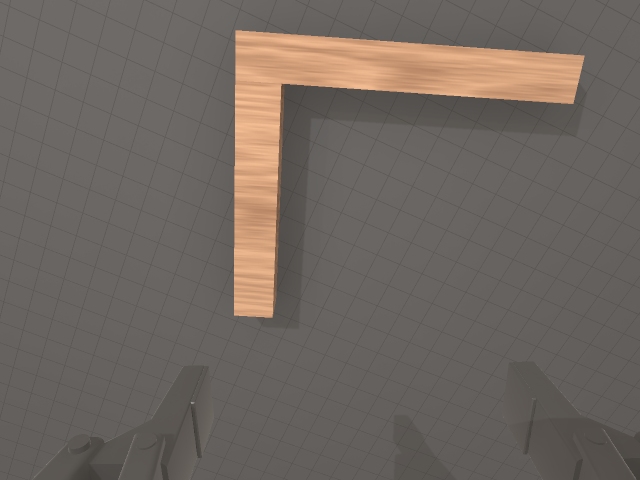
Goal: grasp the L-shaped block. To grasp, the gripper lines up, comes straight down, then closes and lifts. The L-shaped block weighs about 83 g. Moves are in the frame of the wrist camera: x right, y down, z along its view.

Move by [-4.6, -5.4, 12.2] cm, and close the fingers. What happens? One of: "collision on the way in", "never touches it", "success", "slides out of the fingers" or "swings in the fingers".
success

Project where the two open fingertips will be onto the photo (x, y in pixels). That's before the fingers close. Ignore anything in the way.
[179, 224] and [336, 222]

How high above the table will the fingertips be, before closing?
0.6 cm
